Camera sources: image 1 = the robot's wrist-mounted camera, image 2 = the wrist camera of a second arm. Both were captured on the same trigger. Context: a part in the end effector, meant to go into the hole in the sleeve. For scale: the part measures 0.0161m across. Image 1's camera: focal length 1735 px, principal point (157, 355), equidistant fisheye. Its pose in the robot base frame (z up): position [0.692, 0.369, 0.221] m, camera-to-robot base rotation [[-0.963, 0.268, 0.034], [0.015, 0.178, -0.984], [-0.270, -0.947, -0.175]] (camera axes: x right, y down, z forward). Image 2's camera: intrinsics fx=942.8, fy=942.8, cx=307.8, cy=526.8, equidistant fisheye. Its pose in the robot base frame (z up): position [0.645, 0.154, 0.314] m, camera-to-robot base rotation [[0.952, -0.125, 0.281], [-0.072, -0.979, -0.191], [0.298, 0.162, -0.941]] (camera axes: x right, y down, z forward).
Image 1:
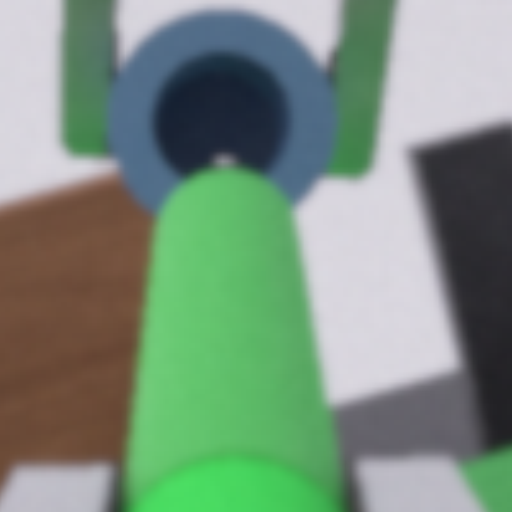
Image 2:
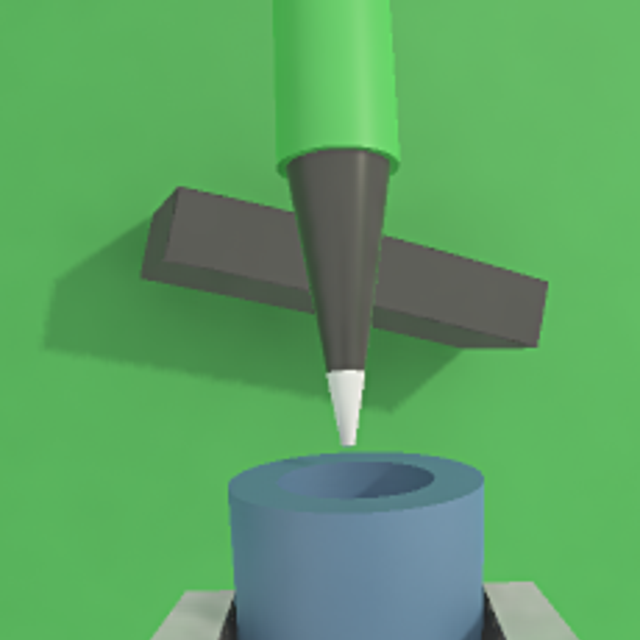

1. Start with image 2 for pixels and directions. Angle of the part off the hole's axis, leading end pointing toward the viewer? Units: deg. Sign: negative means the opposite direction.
15
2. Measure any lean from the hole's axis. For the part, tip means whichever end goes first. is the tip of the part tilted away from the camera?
no
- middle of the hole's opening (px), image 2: (356, 478)
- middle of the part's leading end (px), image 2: (348, 445)
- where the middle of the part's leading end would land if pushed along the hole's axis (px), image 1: (225, 164)
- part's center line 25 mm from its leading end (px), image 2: (341, 252)
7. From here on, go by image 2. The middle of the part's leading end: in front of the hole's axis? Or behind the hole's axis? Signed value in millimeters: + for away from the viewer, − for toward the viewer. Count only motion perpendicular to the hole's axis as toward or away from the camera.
6
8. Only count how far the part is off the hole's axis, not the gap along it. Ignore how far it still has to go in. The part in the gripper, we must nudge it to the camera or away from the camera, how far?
To the camera, 6 mm.
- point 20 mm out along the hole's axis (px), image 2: (350, 311)
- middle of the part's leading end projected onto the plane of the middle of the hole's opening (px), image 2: (348, 468)
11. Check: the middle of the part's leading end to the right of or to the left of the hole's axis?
left
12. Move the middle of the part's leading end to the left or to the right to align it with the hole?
right
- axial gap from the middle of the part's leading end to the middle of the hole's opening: 3 mm
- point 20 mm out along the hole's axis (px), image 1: (226, 113)
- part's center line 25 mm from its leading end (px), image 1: (227, 212)
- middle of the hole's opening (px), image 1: (222, 121)
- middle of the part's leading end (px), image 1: (225, 163)
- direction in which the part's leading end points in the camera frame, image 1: [0.03, -0.34, 0.94]
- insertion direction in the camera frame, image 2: [0.04, 0.96, 0.28]
